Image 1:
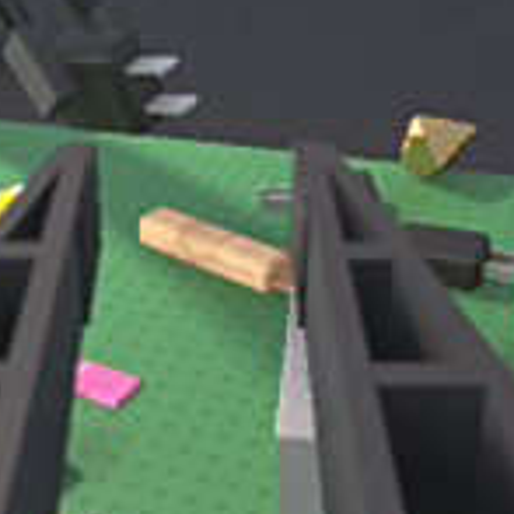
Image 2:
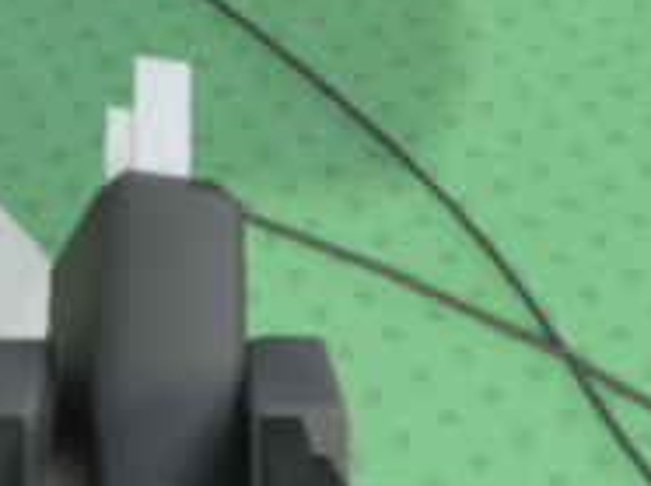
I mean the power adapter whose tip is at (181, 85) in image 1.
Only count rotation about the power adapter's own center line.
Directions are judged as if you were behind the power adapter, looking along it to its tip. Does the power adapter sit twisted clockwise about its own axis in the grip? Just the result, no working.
yes

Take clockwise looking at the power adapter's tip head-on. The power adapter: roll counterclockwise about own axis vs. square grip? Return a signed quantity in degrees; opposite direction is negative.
17

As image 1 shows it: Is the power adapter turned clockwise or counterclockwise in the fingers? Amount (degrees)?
counterclockwise, 17°
